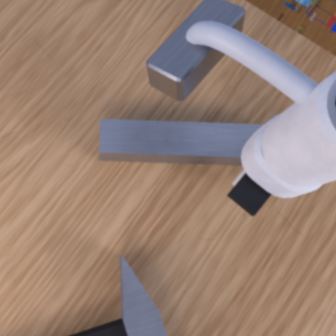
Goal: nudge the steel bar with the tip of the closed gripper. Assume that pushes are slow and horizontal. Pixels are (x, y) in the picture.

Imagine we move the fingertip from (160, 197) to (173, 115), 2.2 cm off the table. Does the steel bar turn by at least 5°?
Yes
